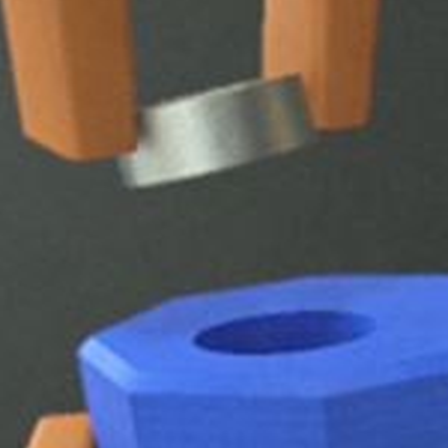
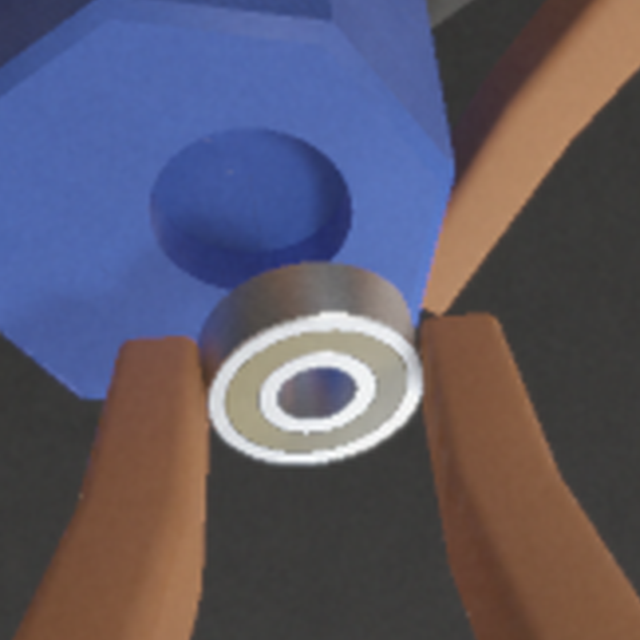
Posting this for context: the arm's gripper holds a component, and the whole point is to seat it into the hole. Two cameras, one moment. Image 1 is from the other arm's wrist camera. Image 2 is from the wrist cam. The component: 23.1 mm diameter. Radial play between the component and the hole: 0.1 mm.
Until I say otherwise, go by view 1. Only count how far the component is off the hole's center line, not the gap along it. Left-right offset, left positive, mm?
5.0 mm
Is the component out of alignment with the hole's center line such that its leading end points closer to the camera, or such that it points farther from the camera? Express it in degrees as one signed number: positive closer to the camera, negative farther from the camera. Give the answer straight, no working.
2
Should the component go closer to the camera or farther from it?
Farther
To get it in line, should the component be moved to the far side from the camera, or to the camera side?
To the far side from the camera, 1.7 mm.
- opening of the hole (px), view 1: (285, 331)
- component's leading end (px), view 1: (223, 161)
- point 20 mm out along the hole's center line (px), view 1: (266, 167)
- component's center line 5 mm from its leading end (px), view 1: (210, 117)
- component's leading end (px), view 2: (305, 340)
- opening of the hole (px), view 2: (251, 213)
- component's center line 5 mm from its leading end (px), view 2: (313, 374)
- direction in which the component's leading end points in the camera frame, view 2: [-0.21, -0.79, 0.58]
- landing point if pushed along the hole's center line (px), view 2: (297, 218)
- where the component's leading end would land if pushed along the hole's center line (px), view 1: (245, 338)
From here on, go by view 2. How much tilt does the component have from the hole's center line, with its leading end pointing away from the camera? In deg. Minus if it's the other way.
-6
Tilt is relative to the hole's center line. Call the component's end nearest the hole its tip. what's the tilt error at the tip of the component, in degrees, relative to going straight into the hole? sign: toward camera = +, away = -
+6°
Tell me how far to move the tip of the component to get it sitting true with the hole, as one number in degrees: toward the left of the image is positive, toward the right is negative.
-7°
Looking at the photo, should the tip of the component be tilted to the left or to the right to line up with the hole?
To the right.
